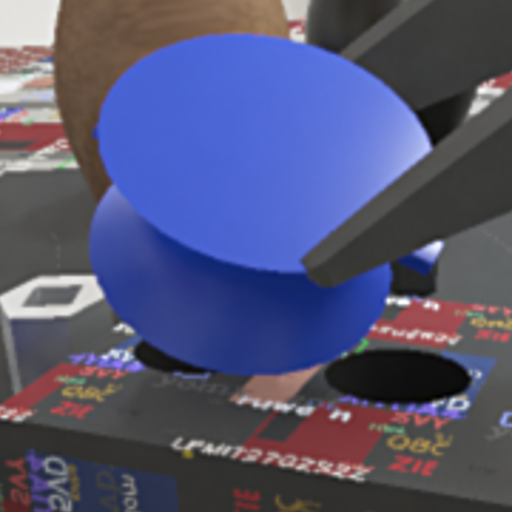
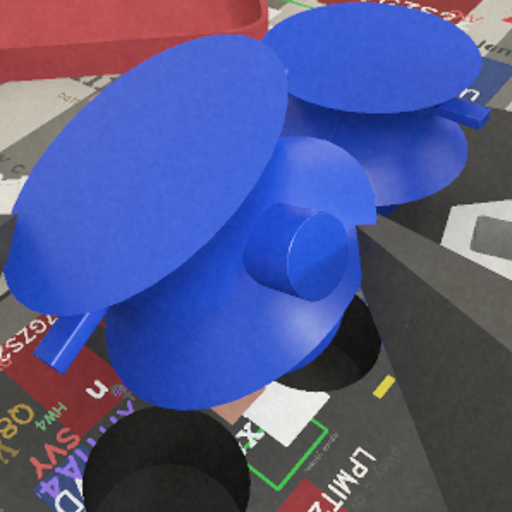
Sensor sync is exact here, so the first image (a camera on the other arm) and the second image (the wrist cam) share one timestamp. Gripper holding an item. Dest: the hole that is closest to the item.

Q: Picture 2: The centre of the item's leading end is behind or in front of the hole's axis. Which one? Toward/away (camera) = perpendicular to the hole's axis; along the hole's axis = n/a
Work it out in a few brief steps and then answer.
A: Picture 2: tip at (287, 317), hole at (308, 329)
Picture 1: tip at (226, 313), hole at (201, 347)
Let g be the gap along the axis, d the offset away from picture 2's camera, and s the offset to the right in picture 2
s ≈ -4.4 mm
In picture 2 it looks 1.6 mm out along the axis: 0.63 g + 0.78 d + 0.02 s = 1.6
In picture 1 it looks 6.9 mm out along the axis: 0.93 g - 0.02 d + 0.36 s = 6.9
Solving: g = 9.0 mm, d = -5.1 mm
So: in front
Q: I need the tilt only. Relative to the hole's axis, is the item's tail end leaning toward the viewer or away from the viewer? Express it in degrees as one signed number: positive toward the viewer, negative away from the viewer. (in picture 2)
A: 9
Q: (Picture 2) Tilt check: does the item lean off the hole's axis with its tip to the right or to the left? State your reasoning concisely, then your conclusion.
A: Tip at (287, 317)
30 mm back along its center line: (201, 228)
If it were straight, that would be at (300, 204)
The difference has a component of 95.9 px to the left
At about 5.73 px/mm, that's 95.9 / 5.73 = 16.7 mm
Its tail end leans asin(16.7 / 30) = 34° that way, so its tip points to the right
So: right
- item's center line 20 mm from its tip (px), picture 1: (242, 249)
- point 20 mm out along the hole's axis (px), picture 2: (318, 262)
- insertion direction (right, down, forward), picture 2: [0.00, 0.80, 0.60]
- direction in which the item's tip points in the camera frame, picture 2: [0.57, 0.65, 0.50]
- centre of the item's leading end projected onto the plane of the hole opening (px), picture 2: (284, 346)
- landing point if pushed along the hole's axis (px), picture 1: (228, 353)
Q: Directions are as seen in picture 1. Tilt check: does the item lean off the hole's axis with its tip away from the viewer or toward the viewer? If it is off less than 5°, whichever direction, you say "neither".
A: away
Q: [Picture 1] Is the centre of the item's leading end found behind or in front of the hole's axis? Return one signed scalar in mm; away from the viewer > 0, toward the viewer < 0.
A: -4.0
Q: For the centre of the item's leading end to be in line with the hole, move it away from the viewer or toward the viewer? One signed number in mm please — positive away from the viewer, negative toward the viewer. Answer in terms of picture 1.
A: 4.0
